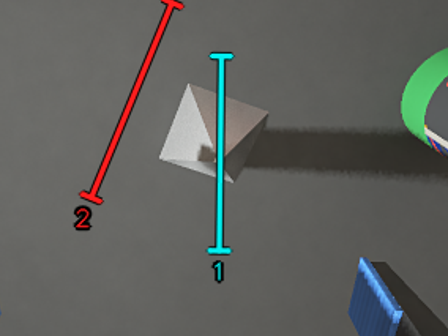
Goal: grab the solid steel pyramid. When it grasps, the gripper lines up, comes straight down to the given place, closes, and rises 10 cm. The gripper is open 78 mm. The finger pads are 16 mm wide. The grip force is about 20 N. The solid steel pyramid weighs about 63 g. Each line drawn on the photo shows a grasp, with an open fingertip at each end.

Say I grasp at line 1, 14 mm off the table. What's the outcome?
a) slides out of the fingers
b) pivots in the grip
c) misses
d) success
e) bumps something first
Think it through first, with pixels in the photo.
Open fingertips: (221, 56) and (219, 250)
Way in: clear.
The fingers overlap it by 7 mm from their tips.
They meet a corner or a slope.
That's too steep for friction to hold.
Answer: a
